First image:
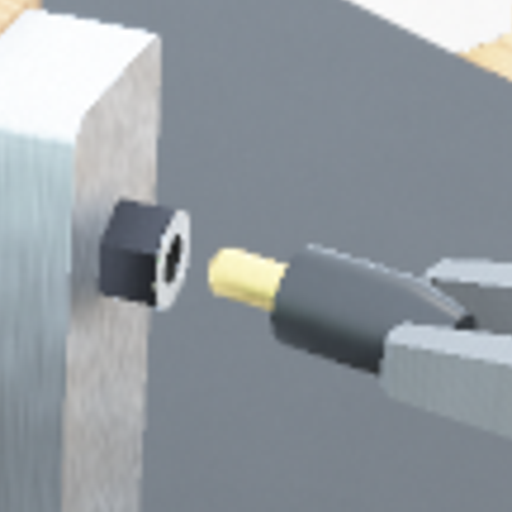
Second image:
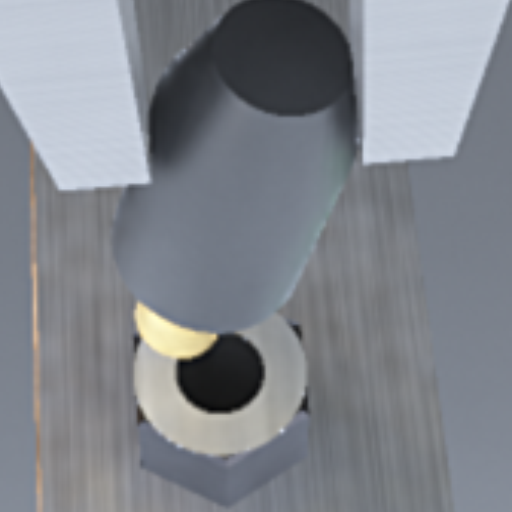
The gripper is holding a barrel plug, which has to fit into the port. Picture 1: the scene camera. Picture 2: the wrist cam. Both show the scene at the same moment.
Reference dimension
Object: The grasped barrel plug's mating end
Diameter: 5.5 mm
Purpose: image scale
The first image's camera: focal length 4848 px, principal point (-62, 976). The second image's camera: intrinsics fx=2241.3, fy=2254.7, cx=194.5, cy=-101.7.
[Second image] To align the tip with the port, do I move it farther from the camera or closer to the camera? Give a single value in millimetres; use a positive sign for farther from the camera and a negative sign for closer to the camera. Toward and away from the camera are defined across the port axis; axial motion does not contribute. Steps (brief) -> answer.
The second image: tip at (175, 323), port at (220, 372)
The first image: tip at (217, 269), port at (172, 260)
Let g be the gap along the axis, d the offset away from the second image's camera, and s the offset to the right in the second image
s ≈ -2.8 mm
In the second image it looks 3.1 mm out along the axis: 0.42 g + 0.91 d + 0.02 s = 3.1
In the first image it looks 5.3 mm out along the axis: 0.96 g + 0.14 d - 0.26 s = 5.3
Solving: g = 4.6 mm, d = 1.4 mm
So: -1.4
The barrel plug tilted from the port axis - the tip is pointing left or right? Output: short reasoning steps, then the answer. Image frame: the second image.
Tip at (175, 323)
30 mm back along its center line: (272, 79)
If it were straight, that would be at (161, 76)
The difference has a component of 111.2 px right
At about 18.48 px/mm, that's 111.2 / 18.48 = 6.0 mm
Its tail end leans asin(6.0 / 30) = 12° that way, so its tip points left
So: left
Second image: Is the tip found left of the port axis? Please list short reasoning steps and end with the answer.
Tip at (175, 323), port at (220, 372)
Gap along the axis ≈ 4.6 mm
Pushed straight in, it lands at (177, 354)
Its miss has a component of 41.8 px left
Scale that way ≈ 15.1 px/mm
Offset = 41.8 / 15.1 = 2.8 mm
So: yes
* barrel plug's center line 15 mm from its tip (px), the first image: (327, 304)
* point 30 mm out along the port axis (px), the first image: (417, 312)
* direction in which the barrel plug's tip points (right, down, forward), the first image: [-0.82, -0.34, 0.46]
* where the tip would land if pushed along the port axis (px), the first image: (180, 261)
